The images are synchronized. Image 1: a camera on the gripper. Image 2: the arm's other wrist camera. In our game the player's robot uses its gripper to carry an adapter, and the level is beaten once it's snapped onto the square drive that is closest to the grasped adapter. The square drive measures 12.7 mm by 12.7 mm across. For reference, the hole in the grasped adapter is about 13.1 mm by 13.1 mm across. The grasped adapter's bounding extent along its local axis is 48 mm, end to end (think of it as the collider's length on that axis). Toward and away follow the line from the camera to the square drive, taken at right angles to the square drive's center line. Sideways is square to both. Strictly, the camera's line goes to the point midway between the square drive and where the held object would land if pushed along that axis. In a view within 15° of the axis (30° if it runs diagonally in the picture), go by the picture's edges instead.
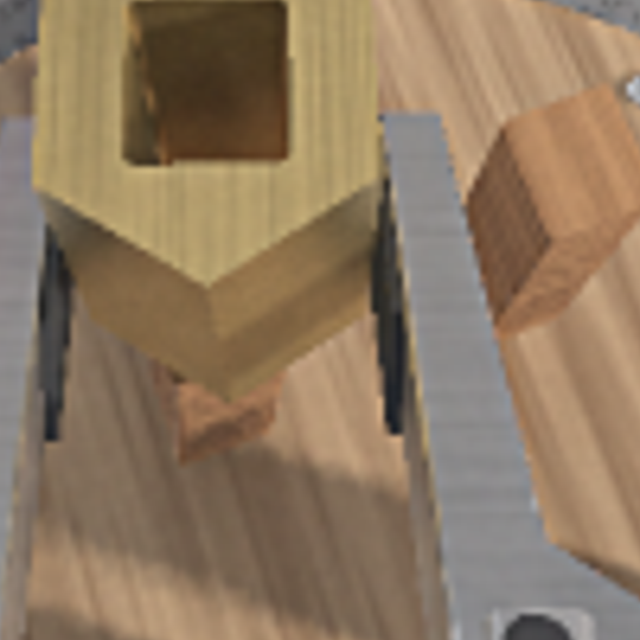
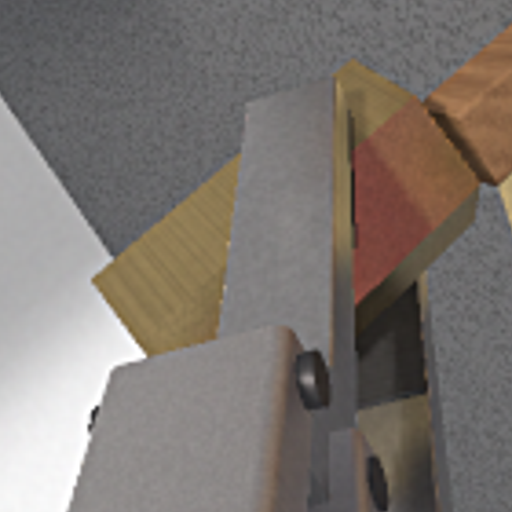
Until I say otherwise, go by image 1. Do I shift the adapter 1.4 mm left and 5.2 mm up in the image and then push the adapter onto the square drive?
No. That move goes the wrong way. Swing the adapter's back end 2.8° right, pivoting on its leading end. Turn it 18.9° counterclockwise, as seen from its back end. Move the adapter 1.4 mm left and 5.2 mm down in the image. Then slide it straight on.
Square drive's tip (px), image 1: (214, 298)
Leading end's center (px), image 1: (228, 236)
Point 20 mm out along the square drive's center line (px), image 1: (215, 254)
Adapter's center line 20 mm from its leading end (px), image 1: (220, 179)
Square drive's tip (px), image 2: (454, 146)
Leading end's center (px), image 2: (414, 138)
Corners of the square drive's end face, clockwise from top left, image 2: (411, 107), (456, 115), (499, 187), (452, 173)
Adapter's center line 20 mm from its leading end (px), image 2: (315, 229)
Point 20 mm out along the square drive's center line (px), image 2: (355, 235)
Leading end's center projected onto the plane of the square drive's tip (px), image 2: (428, 126)
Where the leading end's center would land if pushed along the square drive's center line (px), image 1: (228, 243)
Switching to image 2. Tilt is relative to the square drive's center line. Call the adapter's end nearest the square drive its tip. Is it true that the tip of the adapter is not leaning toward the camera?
No
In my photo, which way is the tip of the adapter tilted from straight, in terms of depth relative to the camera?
Toward the camera
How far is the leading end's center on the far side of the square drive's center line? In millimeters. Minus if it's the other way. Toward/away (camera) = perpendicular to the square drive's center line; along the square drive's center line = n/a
2.7
